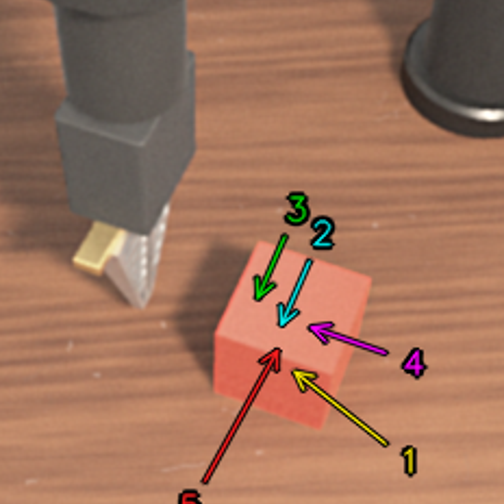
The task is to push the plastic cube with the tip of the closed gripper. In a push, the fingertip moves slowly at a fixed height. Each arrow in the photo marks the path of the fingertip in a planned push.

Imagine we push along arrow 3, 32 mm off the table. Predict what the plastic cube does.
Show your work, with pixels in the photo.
The push goes from (284, 236) to (258, 297).
In the photo, it goes mostly down.
The center of mass is at (290, 336). Projected to the push's height, it's at (291, 331).
The push's line passes left of the center of mass.
Pushing down, left of the center of mass, turns it counterclockwise.
Answer: It slides, and turns counterclockwise by about 30° (seen from above).
